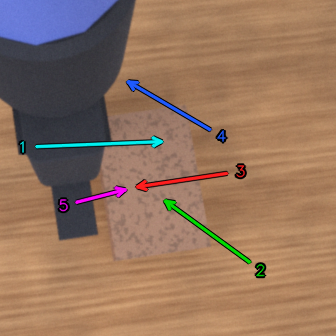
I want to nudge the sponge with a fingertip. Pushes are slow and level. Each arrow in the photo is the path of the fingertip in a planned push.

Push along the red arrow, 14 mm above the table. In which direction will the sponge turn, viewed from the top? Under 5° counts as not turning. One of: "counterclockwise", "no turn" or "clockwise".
no turn
